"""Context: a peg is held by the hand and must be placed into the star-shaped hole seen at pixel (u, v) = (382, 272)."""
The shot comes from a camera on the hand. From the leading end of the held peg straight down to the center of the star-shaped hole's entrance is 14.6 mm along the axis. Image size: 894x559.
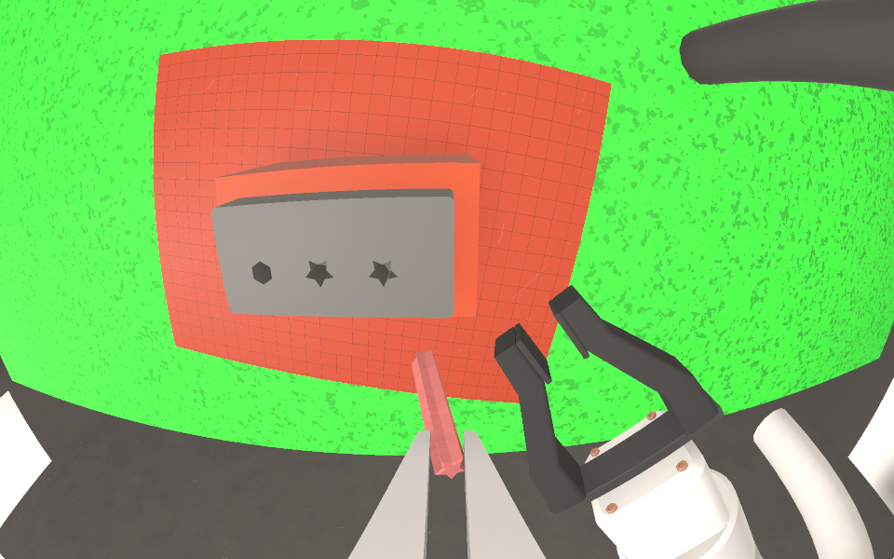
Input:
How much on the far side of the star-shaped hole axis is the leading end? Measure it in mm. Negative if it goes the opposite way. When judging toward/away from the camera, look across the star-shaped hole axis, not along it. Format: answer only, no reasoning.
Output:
31.4

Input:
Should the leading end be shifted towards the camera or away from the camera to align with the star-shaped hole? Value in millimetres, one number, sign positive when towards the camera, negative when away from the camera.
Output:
31.4

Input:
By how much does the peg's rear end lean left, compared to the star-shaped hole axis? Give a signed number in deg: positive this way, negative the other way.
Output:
-11

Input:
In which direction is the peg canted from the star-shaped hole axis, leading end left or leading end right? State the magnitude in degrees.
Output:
Left, 11°
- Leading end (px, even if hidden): [423, 357]
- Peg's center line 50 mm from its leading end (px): [443, 436]
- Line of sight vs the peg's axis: 37°
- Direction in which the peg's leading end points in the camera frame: [-0.19, -0.40, 0.90]
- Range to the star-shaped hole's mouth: 17.3 cm
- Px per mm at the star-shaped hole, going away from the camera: 2.0
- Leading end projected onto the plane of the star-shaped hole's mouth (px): [424, 341]
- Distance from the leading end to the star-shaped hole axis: 41.7 mm
